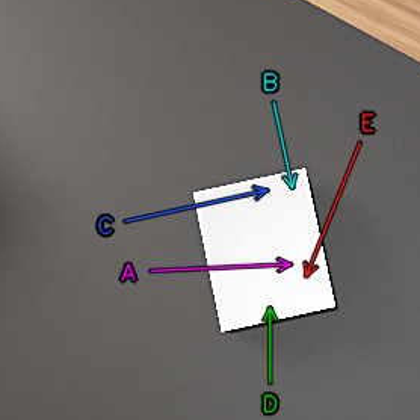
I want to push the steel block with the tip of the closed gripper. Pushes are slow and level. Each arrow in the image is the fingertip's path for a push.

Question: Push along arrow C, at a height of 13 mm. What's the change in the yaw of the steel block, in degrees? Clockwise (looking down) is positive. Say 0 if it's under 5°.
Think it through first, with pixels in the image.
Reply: The push goes from (125, 221) to (266, 190).
In the image, it goes mostly right.
The center of mass is at (268, 253).
The push's line passes above the center of mass.
Pushing right, above the center of mass, turns it clockwise.
Answer: 40
